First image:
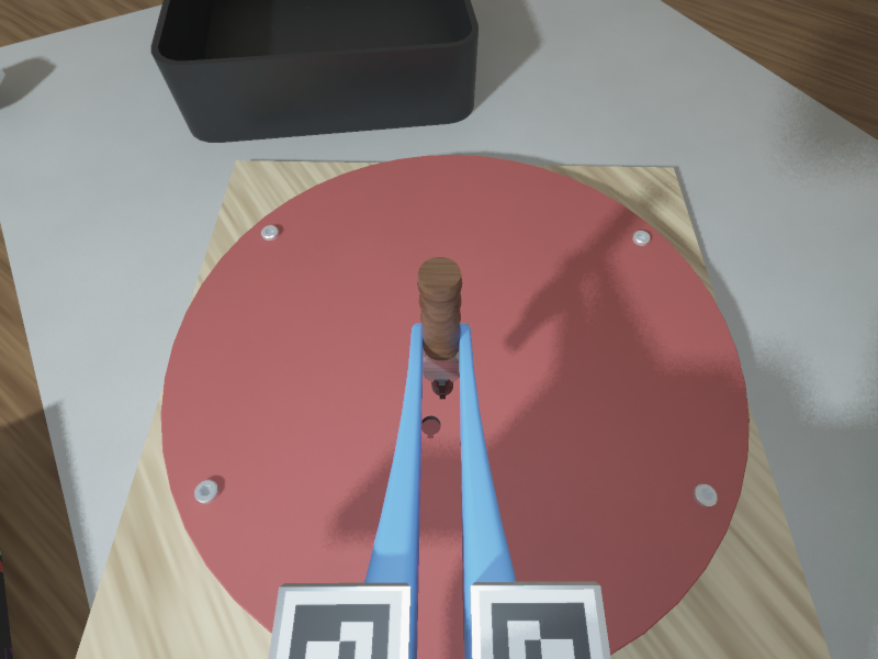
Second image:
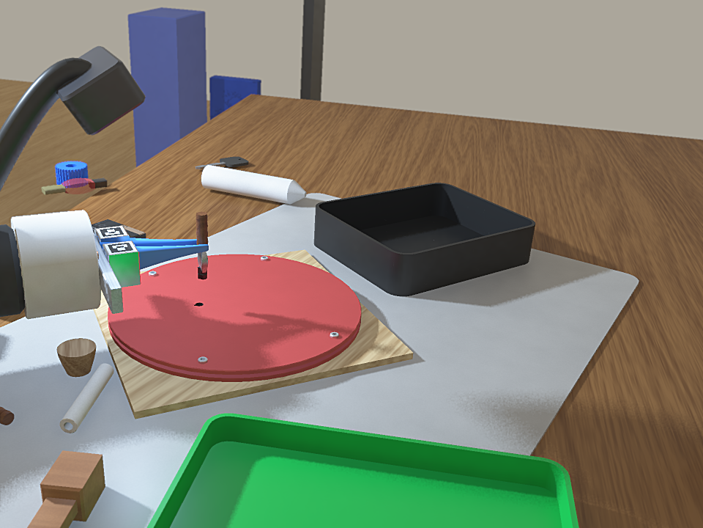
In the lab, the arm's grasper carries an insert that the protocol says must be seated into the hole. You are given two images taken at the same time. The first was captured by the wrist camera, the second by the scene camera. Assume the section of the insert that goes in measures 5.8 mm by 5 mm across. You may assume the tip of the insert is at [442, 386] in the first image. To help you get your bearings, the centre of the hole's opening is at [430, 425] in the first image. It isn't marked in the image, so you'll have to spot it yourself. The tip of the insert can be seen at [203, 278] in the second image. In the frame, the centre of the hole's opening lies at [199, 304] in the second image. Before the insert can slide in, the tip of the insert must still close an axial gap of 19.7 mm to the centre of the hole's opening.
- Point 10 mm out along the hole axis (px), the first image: [430, 410]
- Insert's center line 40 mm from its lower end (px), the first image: [439, 283]
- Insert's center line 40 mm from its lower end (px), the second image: [201, 217]
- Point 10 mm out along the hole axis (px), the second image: [198, 290]
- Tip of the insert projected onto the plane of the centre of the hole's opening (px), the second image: [203, 306]
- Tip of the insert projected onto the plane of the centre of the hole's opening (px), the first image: [442, 417]

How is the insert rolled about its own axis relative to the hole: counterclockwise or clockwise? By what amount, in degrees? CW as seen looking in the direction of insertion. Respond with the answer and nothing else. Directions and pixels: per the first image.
Counterclockwise, 1°

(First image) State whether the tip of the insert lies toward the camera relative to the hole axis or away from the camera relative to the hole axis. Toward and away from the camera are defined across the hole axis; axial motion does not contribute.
Away

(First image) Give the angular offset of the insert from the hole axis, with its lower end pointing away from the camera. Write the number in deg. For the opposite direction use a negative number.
0

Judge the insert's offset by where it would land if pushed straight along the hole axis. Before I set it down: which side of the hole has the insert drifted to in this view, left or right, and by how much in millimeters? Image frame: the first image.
Right, 3.0 millimeters

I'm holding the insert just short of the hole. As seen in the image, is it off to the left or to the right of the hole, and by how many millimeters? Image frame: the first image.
To the right, 3.0 mm

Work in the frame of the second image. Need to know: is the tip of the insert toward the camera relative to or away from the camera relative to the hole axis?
Toward

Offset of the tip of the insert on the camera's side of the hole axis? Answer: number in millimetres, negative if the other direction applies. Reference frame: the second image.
2.3

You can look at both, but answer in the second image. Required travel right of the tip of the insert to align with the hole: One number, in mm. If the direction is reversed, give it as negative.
-2.8

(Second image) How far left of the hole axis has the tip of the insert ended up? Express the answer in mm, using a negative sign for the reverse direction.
-2.8
